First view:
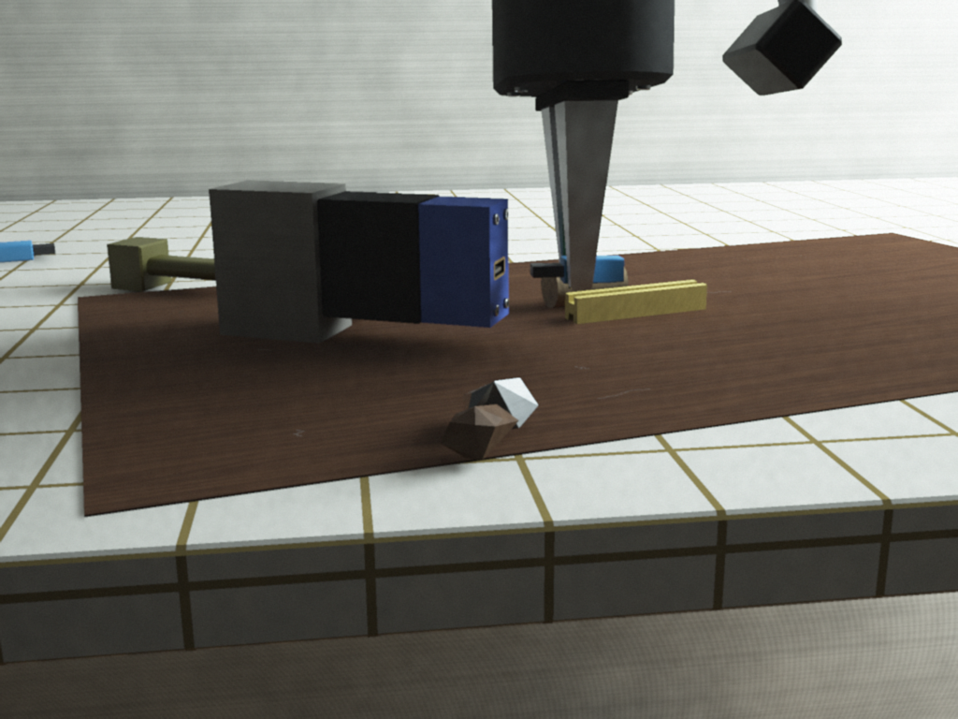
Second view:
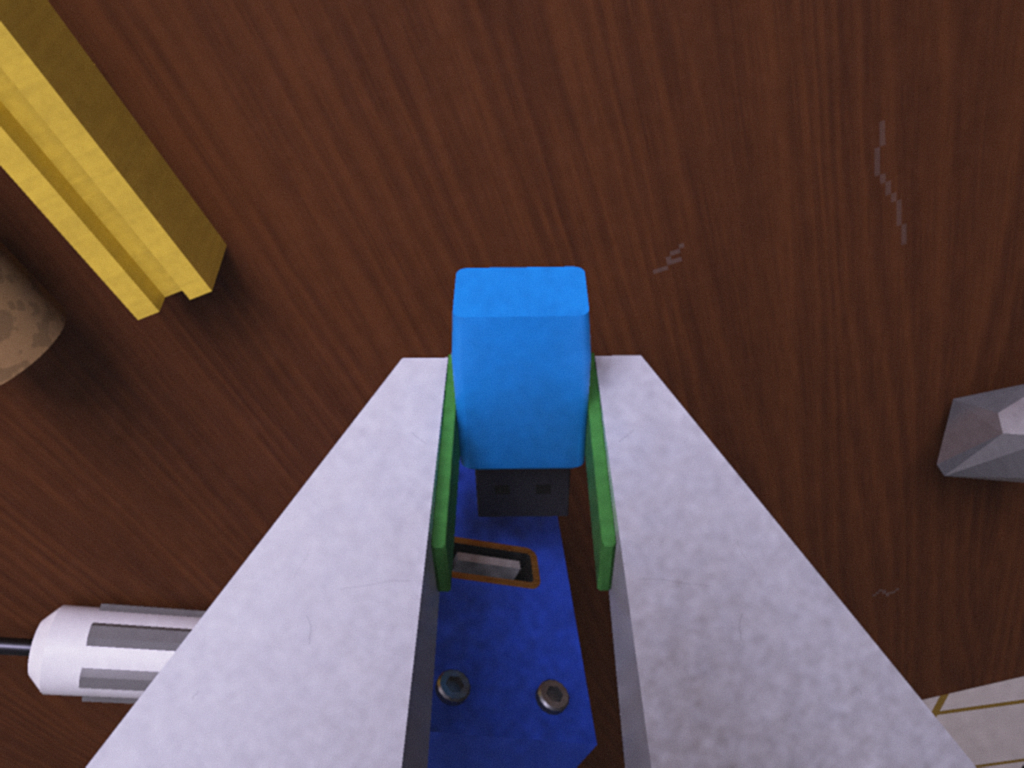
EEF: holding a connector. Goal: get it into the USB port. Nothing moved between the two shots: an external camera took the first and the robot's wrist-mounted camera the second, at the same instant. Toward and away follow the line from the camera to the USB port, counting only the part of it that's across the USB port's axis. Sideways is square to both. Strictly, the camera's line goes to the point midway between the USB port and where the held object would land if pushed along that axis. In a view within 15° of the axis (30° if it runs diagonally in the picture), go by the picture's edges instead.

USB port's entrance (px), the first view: (499, 268)
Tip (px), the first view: (531, 270)
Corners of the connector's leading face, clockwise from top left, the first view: (529, 263), (532, 266), (532, 278), (529, 274)
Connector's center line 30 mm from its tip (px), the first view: (608, 268)
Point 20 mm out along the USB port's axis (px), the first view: (549, 271)
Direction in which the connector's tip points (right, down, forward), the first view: [-1.00, 0.03, -0.05]
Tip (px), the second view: (523, 504)
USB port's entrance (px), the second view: (491, 562)
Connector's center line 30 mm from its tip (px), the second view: (521, 328)
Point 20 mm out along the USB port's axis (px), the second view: (542, 470)
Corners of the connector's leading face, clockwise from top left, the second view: (479, 492), (566, 491), (568, 517), (478, 518)
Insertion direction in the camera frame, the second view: [-0.35, 0.72, 0.60]
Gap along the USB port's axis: 12.9 mm
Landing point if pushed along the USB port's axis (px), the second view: (491, 561)
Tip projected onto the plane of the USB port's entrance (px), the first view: (499, 268)
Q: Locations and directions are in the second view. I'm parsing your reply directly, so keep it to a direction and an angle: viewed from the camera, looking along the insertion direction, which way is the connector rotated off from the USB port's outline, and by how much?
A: clockwise 5°
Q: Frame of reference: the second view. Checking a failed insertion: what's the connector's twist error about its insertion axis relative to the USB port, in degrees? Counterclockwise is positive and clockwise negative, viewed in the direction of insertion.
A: -5°
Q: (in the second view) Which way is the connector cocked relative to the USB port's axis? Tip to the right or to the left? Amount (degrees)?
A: Right, 19°
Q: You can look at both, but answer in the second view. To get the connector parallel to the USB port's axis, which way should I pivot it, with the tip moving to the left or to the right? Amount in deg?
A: Left, 19°
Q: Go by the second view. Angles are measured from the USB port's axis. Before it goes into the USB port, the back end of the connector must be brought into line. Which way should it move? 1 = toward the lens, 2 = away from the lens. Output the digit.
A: 2
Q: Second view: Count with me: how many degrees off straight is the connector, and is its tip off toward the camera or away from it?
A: 10 degrees, away from the camera.
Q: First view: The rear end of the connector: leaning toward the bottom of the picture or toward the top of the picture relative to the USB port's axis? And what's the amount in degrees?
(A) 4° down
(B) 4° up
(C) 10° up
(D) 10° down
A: B
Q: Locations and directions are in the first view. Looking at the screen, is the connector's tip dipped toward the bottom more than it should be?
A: Yes
